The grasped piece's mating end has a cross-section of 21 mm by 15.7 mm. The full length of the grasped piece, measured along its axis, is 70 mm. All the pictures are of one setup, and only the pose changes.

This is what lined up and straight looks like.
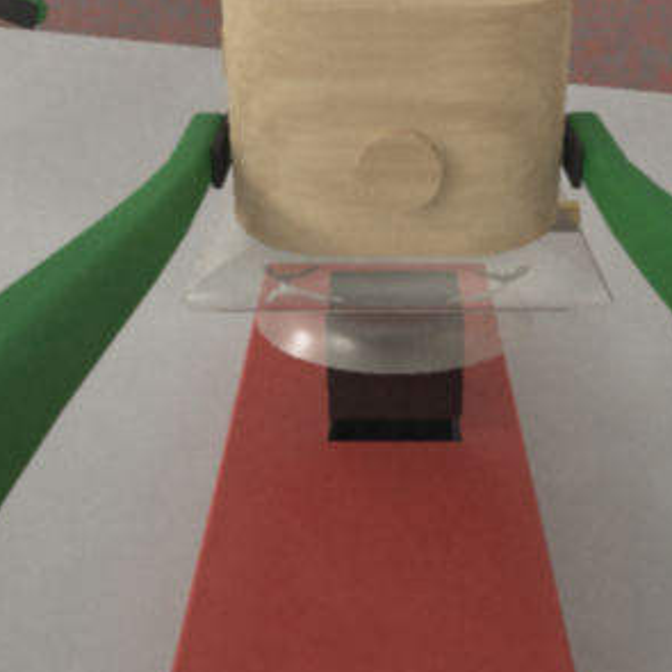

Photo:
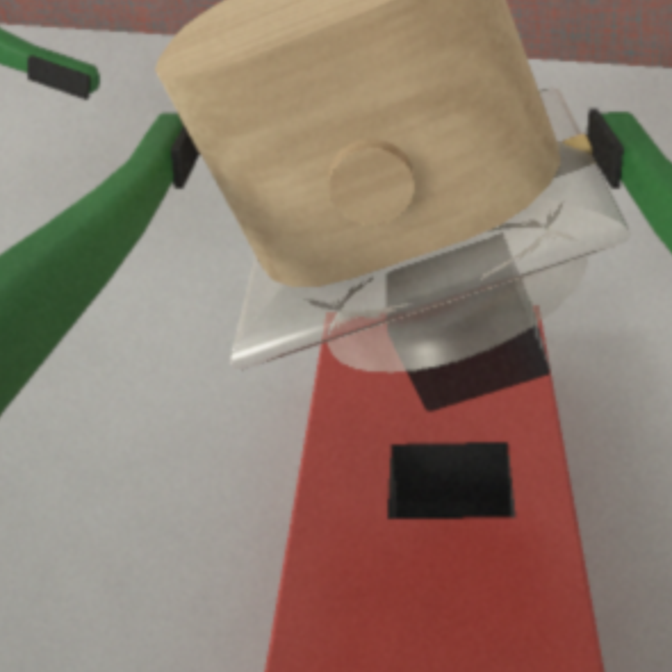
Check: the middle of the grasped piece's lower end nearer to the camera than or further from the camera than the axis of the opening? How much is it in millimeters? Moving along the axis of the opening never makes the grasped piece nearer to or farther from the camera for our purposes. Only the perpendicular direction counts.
further, 3.9 mm
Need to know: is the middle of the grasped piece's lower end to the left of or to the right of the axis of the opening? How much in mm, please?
right, 6.9 mm
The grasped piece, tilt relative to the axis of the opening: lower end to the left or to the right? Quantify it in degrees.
right, 17.3°
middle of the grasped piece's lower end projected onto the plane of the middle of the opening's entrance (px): [488, 460]

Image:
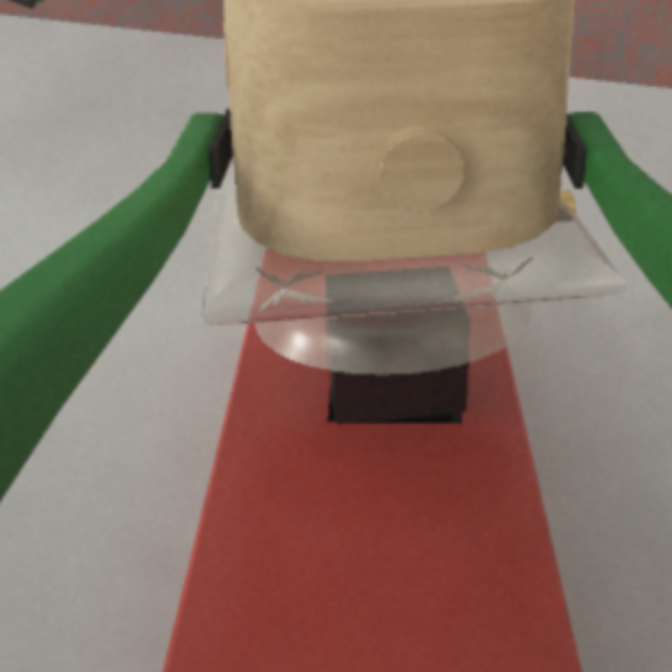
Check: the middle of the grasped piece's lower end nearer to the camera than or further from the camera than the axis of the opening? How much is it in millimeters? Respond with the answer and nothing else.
0.0 mm
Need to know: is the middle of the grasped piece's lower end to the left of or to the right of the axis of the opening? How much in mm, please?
0.0 mm
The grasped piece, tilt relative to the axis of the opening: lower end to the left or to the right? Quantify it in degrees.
right, 0.8°
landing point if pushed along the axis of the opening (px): [394, 389]

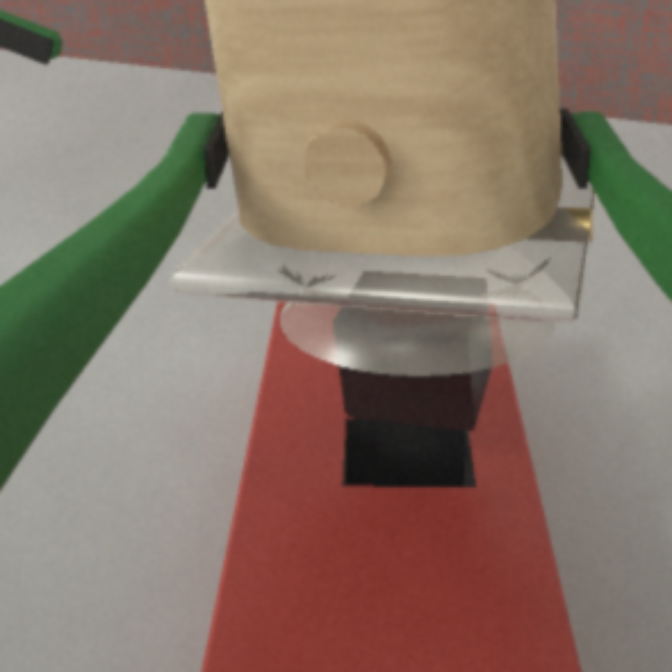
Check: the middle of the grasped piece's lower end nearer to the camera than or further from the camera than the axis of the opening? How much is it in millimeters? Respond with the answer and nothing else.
further, 0.2 mm
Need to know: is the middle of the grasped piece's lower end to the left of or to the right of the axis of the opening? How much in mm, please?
right, 2.0 mm
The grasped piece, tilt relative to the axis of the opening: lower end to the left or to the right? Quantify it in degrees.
right, 6.1°
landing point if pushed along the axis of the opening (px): [419, 450]

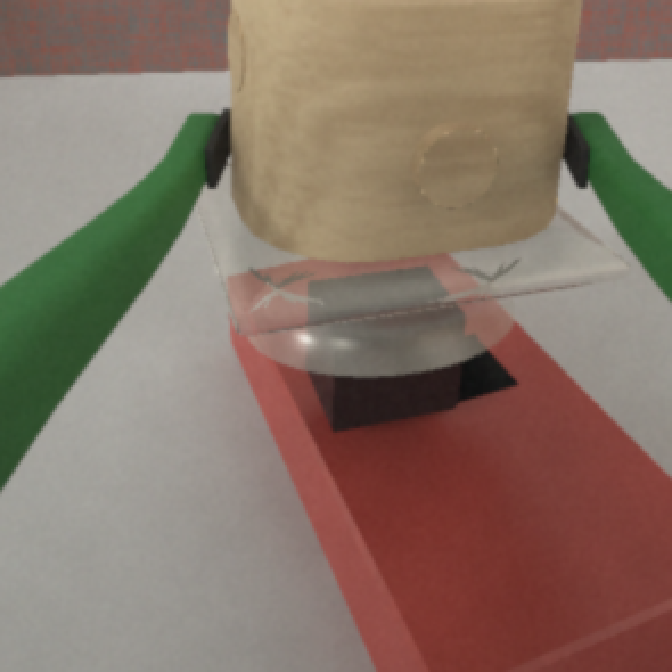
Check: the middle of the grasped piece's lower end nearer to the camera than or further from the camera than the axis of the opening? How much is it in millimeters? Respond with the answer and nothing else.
nearer, 9.5 mm
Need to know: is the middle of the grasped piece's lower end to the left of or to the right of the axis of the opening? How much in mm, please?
left, 10.8 mm
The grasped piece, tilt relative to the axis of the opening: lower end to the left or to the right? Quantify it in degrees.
left, 3.0°
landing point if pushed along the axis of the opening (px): [379, 407]

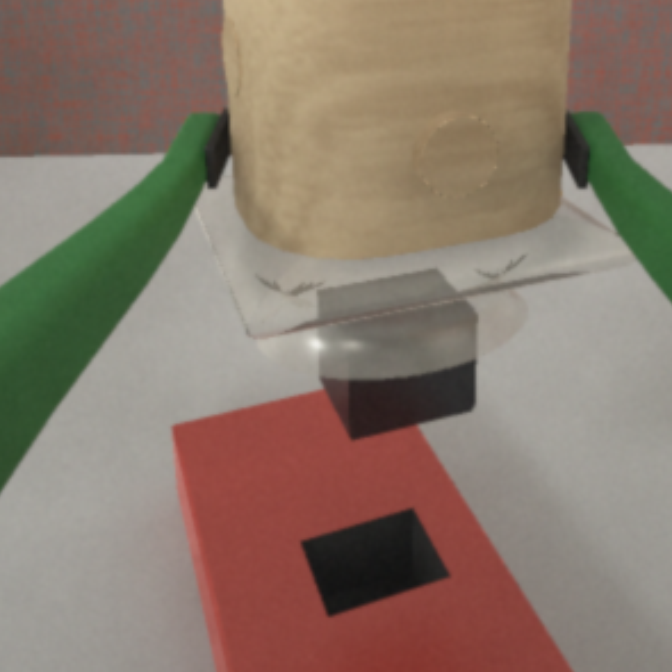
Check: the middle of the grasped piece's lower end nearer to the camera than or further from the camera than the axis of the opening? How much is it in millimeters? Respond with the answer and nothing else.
further, 3.2 mm
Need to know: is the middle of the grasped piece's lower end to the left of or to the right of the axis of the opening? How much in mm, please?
right, 3.7 mm
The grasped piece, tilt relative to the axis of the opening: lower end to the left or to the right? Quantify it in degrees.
right, 0.1°
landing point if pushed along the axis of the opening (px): [395, 543]

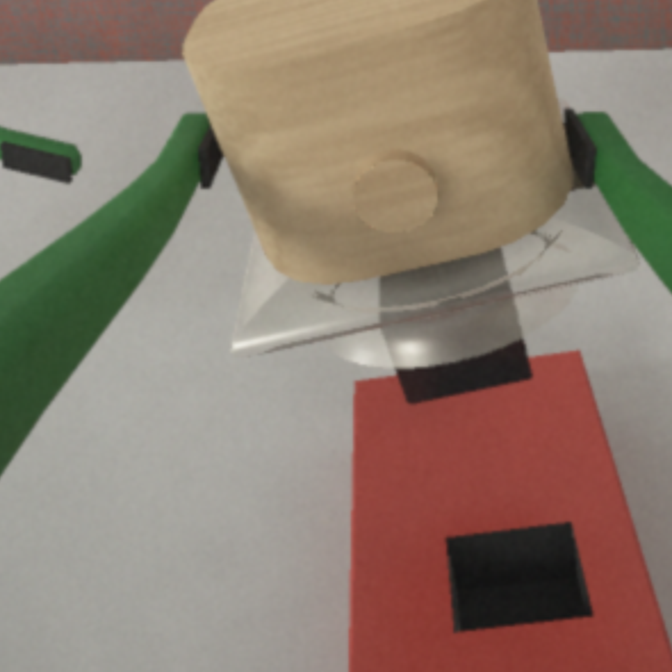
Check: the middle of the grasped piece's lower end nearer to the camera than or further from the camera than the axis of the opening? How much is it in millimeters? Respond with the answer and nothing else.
further, 22.4 mm
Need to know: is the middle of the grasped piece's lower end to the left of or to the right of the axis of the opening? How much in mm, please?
left, 2.3 mm
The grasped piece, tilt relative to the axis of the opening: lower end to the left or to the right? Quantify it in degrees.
right, 5.7°
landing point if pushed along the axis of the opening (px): [483, 460]

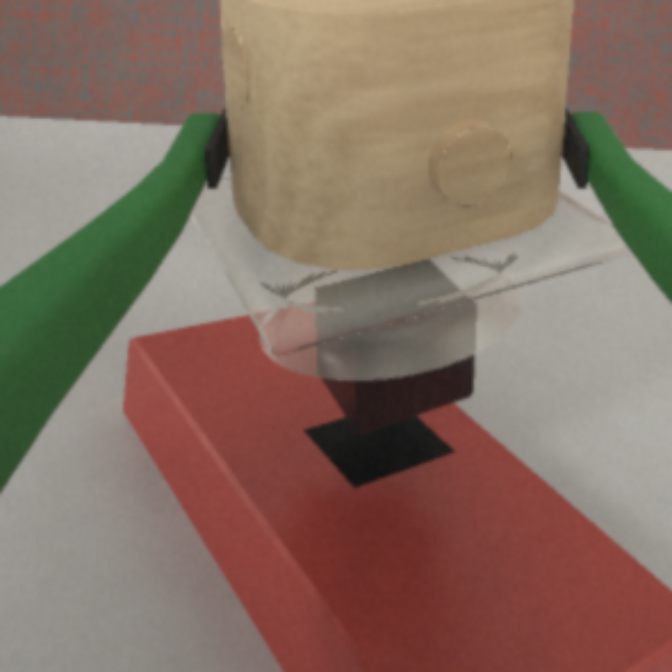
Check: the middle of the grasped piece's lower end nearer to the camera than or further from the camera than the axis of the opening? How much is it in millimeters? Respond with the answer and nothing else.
nearer, 2.7 mm
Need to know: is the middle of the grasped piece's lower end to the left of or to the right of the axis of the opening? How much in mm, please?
right, 1.0 mm
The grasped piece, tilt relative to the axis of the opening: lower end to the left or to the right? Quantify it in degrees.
right, 7.7°
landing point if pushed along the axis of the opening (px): [383, 452]
